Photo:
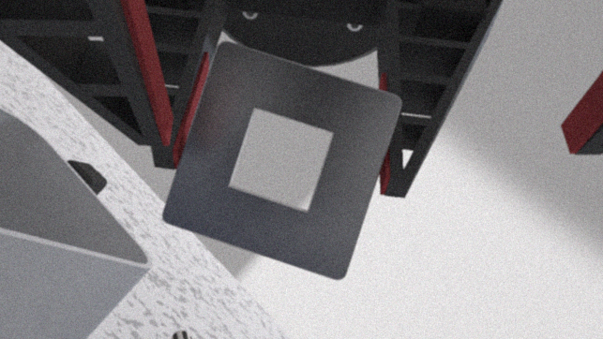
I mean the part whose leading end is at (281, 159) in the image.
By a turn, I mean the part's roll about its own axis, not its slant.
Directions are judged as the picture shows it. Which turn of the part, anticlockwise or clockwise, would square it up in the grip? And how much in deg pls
11° anticlockwise
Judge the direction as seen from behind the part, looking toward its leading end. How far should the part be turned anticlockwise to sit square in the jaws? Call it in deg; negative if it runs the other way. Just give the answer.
-11
